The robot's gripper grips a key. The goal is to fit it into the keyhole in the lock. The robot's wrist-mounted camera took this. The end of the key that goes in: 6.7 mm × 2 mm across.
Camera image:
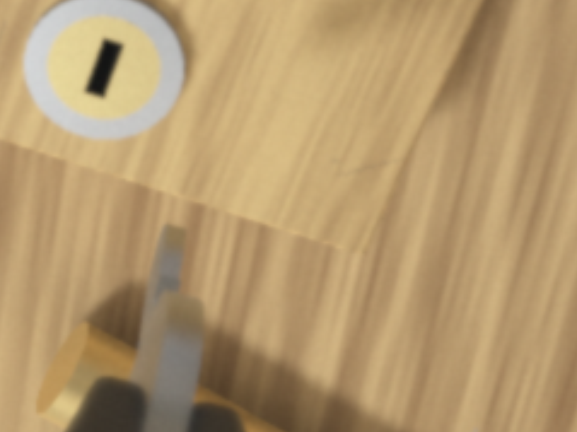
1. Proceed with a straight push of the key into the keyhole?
Not yet. Swing the key's back end 2.2° away from the camera, pivoting on its leading end. Roll it 2.4° clockwise, as seen from its back end. Move the key 9 mm left and 7 mm toward the camera. Then slide it straight in.
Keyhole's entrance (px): (104, 68)
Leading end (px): (169, 237)
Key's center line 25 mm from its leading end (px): (151, 391)
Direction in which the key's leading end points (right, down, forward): [0.02, -0.31, 0.95]
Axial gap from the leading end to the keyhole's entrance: 22 mm
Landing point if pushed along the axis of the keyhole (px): (178, 134)
